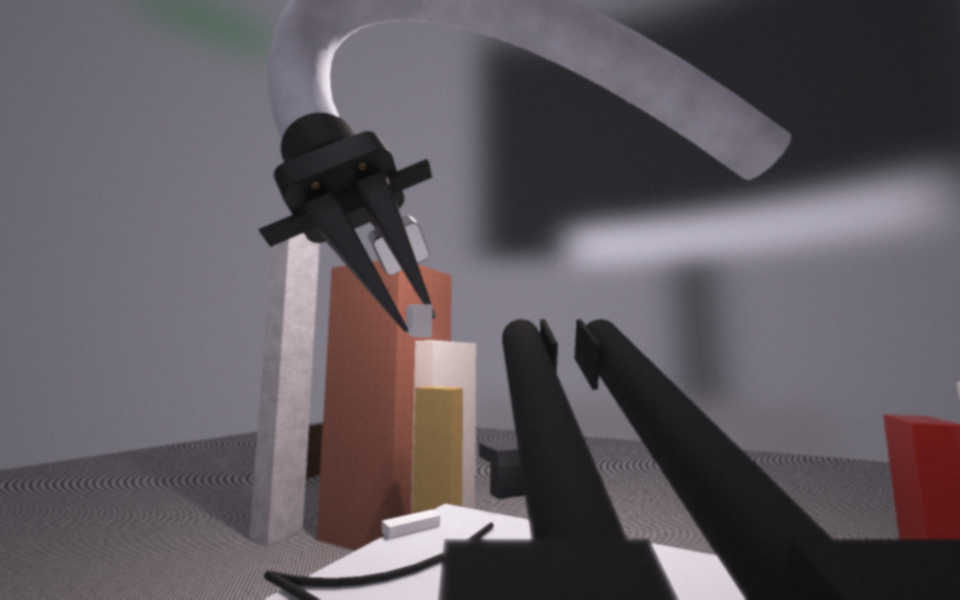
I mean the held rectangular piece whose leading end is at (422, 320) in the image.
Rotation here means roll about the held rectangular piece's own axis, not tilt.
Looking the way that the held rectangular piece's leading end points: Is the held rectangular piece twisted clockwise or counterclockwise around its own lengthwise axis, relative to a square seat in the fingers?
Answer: Counterclockwise

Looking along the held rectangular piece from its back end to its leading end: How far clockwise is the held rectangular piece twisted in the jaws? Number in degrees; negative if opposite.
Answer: -29

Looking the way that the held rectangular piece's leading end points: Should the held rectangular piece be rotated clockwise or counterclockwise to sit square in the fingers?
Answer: Clockwise
